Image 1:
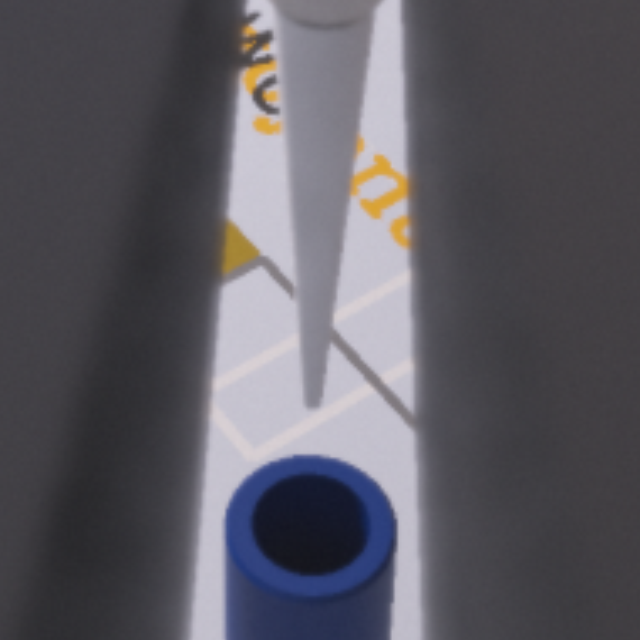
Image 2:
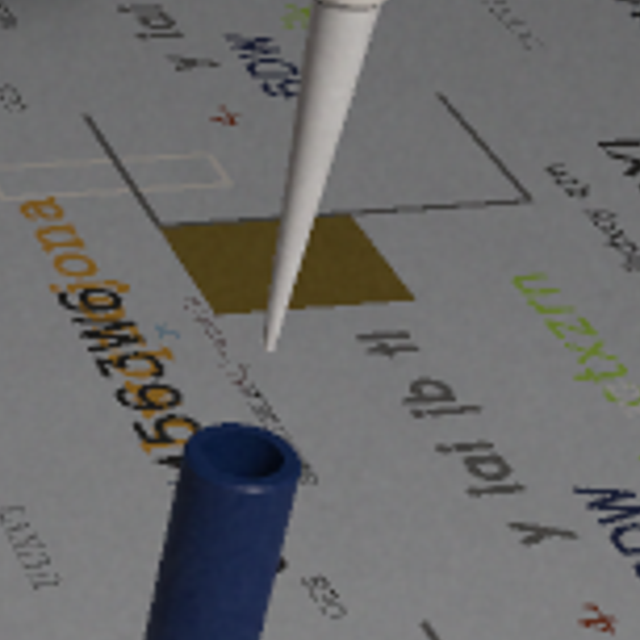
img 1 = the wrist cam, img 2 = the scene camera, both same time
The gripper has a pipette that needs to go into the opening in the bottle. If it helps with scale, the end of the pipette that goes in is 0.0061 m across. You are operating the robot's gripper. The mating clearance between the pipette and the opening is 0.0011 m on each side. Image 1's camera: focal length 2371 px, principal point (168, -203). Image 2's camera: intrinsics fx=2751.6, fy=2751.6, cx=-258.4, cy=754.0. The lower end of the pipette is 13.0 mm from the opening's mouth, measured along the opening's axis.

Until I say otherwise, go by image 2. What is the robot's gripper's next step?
It's lined up and straight, so guide it straight in.
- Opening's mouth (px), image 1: (310, 523)
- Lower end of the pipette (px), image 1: (312, 402)
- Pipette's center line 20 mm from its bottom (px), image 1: (318, 195)
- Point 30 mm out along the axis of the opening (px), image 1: (319, 232)
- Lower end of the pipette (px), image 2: (267, 348)
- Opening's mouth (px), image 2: (243, 454)
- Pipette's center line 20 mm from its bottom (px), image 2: (308, 166)
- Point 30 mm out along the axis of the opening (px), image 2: (302, 192)
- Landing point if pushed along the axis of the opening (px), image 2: (243, 456)
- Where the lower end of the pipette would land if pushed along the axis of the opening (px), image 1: (309, 519)
